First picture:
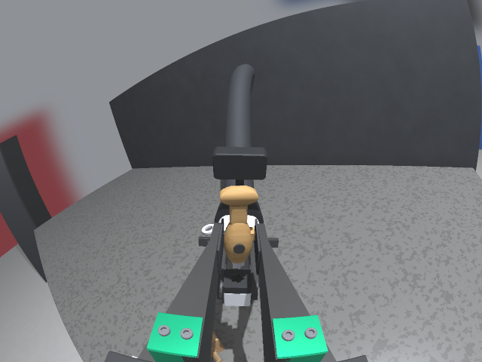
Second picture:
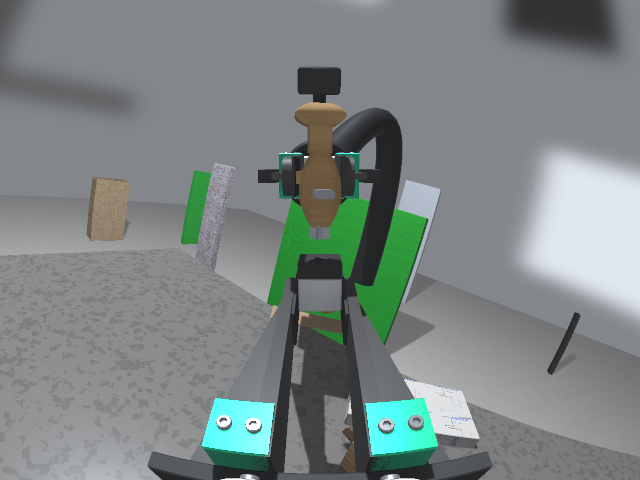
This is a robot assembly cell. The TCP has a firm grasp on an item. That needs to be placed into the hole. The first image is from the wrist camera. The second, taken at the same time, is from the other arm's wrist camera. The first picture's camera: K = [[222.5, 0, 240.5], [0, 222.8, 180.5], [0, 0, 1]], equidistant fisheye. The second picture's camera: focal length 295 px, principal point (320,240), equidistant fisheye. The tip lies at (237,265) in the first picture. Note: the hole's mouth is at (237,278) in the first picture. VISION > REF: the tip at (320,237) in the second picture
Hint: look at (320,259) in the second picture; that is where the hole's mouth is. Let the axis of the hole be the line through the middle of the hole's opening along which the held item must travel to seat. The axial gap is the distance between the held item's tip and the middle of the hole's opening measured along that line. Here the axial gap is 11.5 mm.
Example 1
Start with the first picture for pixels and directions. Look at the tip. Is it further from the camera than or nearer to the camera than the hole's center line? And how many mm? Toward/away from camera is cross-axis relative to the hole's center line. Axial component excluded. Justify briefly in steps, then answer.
The first picture: tip at (237,265), hole at (237,278)
The second picture: tip at (320,237), hole at (320,259)
Let g be the gap along the axis, d the offset away from the first picture's camera, and s the offset to the right in the first picture
s ≈ 0.0 mm
In the first picture it looks 9.7 mm out along the axis: 0.69 g + 0.72 d = 9.7
In the second picture it looks 10.4 mm out along the axis: 0.96 g - 0.29 d = 10.4
Solving: g = 11.6 mm, d = 2.4 mm
So: 2.4 mm further
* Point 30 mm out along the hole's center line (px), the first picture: (237,248)
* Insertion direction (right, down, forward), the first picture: [-0.02, 0.93, 0.36]
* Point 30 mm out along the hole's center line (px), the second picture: (320,199)
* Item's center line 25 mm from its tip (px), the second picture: (320,185)
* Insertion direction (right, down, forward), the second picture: [0.00, 0.98, 0.22]
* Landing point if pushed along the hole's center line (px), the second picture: (320,260)
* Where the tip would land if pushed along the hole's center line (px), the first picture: (237,276)
